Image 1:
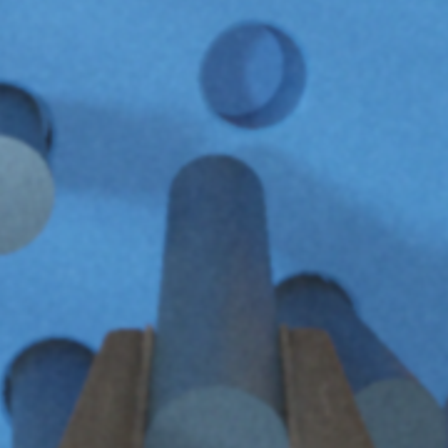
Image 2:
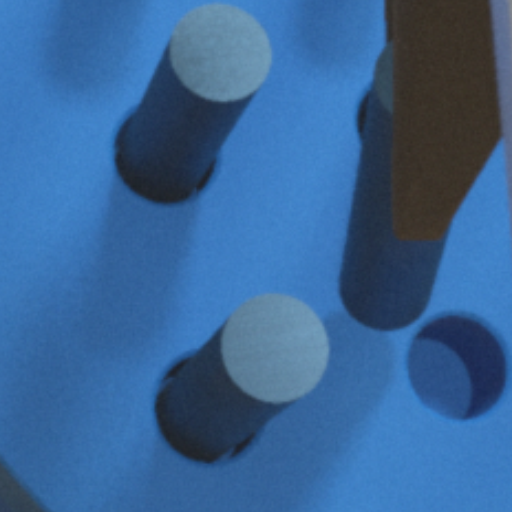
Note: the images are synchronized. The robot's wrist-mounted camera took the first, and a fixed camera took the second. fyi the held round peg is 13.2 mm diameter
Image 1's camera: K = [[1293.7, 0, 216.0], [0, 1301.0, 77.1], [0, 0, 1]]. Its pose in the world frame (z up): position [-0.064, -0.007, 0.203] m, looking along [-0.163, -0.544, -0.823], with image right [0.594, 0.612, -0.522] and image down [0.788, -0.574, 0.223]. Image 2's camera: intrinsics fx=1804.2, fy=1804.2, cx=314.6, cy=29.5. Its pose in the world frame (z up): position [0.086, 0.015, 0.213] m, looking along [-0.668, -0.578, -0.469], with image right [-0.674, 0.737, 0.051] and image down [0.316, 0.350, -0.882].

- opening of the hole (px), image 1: (256, 77)
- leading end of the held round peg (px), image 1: (216, 199)
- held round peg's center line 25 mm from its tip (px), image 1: (216, 279)
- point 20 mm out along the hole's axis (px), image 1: (284, 93)
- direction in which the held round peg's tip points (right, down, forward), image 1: [0.00, -0.28, 0.96]
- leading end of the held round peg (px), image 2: (384, 286)
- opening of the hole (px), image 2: (458, 366)
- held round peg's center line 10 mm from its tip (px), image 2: (391, 258)
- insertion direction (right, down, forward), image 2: [-0.24, 0.35, 0.90]
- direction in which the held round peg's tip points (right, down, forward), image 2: [-0.05, 0.51, 0.86]
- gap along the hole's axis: 13 mm
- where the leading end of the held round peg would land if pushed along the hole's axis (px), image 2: (360, 307)
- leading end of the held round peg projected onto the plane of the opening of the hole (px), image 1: (202, 182)
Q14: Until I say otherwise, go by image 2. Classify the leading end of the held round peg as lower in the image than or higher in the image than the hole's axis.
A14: higher
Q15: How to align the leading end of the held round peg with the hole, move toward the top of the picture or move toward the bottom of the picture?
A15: down
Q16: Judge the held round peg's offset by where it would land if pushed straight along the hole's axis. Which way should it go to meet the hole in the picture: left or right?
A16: Right
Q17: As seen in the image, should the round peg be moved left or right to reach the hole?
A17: Right
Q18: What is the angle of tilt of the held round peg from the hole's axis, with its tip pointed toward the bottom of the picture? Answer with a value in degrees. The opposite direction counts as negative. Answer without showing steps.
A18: 9
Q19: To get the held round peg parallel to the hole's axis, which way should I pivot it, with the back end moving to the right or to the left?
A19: right
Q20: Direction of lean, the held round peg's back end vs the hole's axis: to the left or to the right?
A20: left
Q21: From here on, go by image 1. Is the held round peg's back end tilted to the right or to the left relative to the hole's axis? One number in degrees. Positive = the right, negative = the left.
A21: -9
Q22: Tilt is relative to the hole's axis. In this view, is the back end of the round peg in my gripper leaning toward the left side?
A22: Yes
